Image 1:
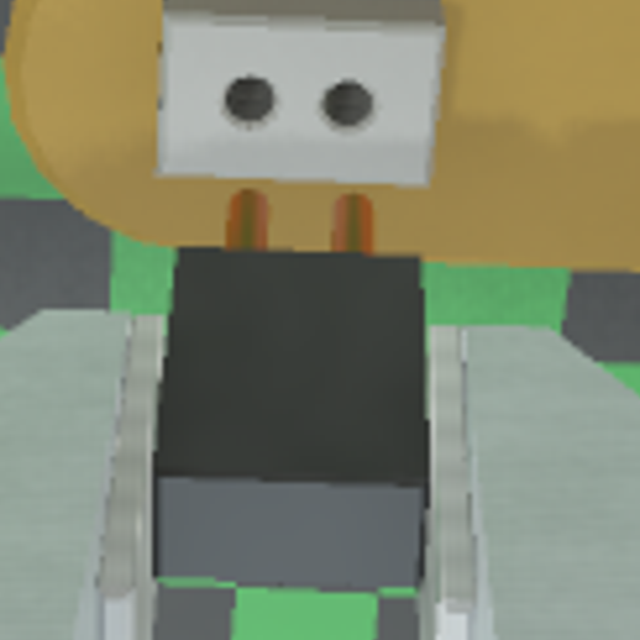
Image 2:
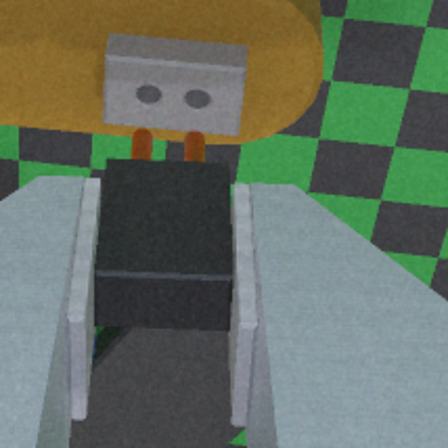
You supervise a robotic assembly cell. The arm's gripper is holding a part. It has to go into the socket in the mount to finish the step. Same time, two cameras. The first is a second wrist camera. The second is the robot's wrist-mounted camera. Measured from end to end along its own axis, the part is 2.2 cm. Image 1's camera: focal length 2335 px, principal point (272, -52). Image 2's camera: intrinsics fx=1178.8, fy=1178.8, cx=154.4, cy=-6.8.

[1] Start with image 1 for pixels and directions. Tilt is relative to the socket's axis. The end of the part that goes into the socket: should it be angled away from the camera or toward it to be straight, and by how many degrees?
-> Away from the camera, 6.0°
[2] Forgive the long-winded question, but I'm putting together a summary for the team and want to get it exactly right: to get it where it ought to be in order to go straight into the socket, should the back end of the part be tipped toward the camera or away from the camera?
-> Toward
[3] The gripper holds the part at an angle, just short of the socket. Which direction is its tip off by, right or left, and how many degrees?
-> Right, 3.2 degrees
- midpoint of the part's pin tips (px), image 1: (300, 207)
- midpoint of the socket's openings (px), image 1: (299, 104)
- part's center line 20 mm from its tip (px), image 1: (290, 491)
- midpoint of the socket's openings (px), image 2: (172, 98)
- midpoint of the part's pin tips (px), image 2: (168, 137)
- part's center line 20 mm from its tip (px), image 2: (163, 282)
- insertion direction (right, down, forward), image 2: [0.08, -0.58, 0.81]
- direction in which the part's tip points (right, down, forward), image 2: [0.03, -0.49, 0.87]
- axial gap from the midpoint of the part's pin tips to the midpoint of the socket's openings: 8 mm
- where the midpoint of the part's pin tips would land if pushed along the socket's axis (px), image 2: (174, 86)
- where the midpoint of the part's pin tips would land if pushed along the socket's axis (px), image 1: (296, 133)
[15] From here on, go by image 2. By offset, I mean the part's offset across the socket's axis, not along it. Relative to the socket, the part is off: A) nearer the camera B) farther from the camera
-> A
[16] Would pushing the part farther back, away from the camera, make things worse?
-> No
